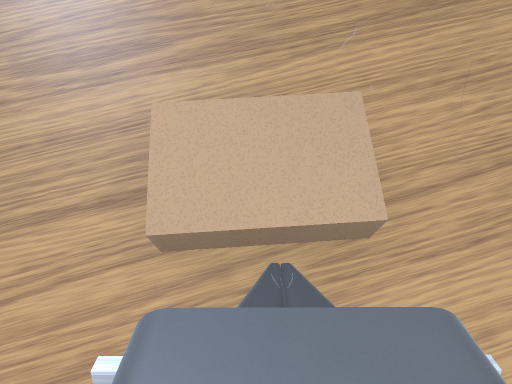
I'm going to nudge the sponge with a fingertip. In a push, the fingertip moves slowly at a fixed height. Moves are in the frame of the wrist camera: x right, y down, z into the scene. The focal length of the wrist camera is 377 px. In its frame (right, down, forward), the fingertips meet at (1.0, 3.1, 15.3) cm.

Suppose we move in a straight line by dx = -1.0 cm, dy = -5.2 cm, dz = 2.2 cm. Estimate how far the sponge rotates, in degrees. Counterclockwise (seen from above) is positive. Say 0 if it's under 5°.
0
